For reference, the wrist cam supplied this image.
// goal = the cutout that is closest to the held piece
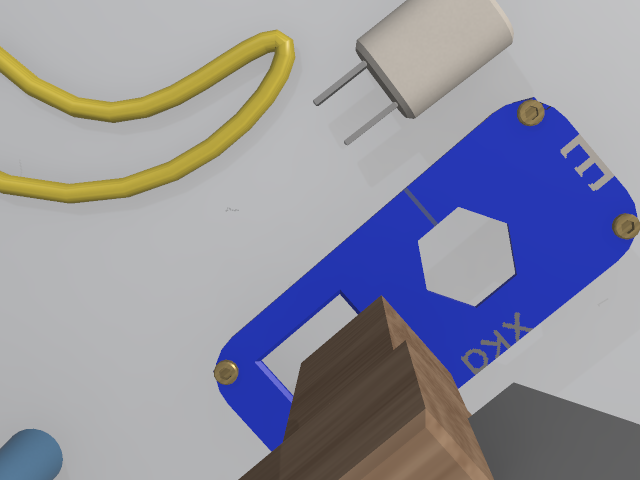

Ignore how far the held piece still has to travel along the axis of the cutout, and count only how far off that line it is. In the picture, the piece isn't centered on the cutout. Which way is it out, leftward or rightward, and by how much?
Rightward, 9.5 mm
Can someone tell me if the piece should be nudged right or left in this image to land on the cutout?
It should be nudged left.
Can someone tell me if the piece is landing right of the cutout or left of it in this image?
It's landing right of it.
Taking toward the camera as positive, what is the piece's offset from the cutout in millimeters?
7.0 mm
